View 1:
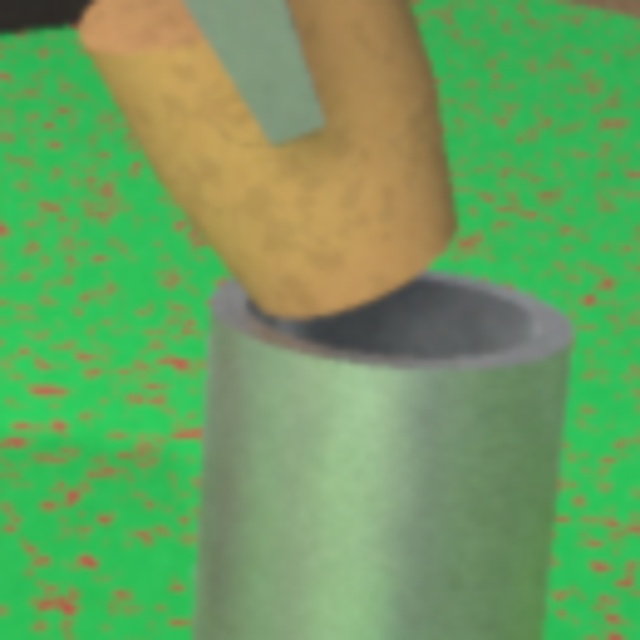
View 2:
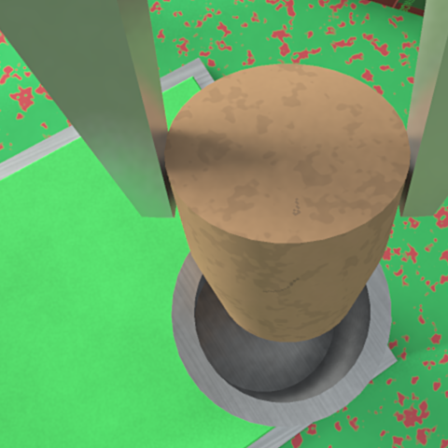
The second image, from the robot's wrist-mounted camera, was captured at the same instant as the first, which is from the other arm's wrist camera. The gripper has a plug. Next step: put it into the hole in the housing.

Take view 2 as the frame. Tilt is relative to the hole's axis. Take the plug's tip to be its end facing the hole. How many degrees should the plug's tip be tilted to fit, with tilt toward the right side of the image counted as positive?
-7°
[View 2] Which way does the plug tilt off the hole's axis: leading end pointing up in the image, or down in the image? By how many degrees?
down, 27°
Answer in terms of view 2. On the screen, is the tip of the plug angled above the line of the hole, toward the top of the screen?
No
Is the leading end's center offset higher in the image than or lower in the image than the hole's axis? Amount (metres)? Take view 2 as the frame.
higher, 0.004 m
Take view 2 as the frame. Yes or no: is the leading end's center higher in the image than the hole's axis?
yes
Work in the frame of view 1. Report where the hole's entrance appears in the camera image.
(393, 314)
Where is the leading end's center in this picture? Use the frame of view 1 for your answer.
(355, 257)
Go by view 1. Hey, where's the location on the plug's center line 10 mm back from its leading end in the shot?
(314, 166)
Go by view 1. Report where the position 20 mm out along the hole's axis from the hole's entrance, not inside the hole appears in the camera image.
(409, 108)
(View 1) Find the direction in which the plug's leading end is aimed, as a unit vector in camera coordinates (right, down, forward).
[0.30, 0.79, 0.54]
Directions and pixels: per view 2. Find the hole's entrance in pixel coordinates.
(283, 309)
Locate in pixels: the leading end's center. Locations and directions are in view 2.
(288, 279)
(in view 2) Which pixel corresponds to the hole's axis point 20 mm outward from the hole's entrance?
(302, 299)
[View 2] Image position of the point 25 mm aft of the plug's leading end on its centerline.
(287, 169)
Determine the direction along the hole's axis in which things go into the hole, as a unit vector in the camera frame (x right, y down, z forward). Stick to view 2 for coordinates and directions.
[-0.14, 0.26, 0.96]
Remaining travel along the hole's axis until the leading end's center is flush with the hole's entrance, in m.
0.005 m
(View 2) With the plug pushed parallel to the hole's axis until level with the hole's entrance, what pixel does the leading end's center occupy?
(283, 282)
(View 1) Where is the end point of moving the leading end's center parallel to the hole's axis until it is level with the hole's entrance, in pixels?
(351, 311)
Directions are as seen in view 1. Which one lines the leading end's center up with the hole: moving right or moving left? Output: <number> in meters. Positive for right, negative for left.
0.004
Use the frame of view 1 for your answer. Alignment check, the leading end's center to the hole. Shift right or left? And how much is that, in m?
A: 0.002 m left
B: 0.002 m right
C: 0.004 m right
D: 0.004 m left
C
